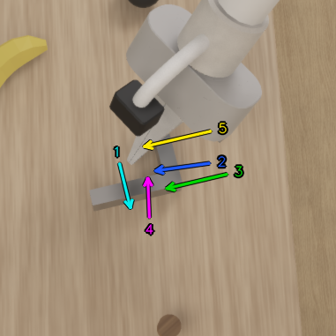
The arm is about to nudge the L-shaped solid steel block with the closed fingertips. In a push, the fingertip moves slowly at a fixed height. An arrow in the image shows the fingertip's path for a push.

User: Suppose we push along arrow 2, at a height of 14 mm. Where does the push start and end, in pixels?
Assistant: From [209, 163] to [155, 170]

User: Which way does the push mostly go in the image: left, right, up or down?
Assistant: left

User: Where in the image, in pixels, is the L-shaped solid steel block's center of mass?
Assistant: [146, 172]

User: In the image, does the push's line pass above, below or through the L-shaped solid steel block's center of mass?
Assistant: Through it

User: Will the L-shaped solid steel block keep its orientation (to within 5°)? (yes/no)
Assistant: yes
